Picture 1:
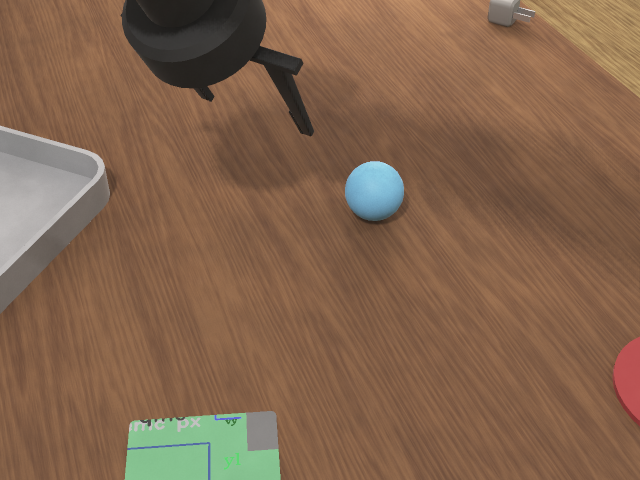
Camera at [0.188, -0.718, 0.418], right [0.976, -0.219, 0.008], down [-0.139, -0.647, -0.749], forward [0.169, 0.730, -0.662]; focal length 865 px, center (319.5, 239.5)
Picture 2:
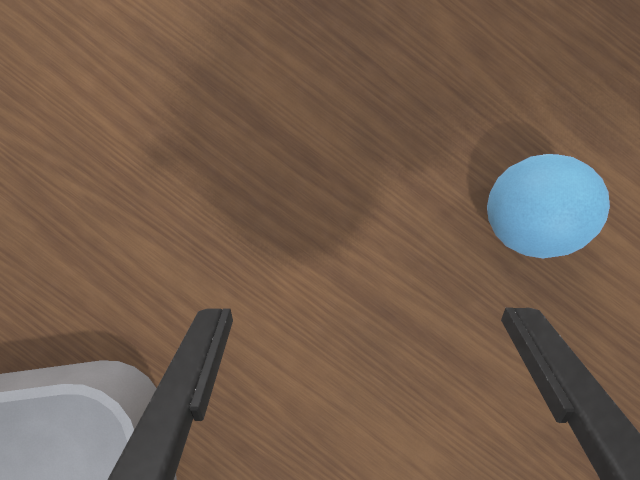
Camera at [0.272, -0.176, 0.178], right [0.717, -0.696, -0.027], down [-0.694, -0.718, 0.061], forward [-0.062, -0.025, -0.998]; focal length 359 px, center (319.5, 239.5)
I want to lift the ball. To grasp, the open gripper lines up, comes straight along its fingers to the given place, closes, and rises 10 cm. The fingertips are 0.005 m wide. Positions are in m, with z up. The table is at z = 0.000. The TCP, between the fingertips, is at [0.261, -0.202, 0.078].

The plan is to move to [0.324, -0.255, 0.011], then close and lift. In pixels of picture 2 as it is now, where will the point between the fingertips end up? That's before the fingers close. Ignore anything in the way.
[529, 262]

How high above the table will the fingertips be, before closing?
0.011 m

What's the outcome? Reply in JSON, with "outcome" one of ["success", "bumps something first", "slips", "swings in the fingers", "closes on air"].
{"outcome": "closes on air"}

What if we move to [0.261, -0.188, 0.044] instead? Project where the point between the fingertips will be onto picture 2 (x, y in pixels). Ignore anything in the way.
[330, 262]

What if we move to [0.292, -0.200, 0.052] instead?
[419, 228]

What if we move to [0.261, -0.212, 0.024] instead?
[368, 296]
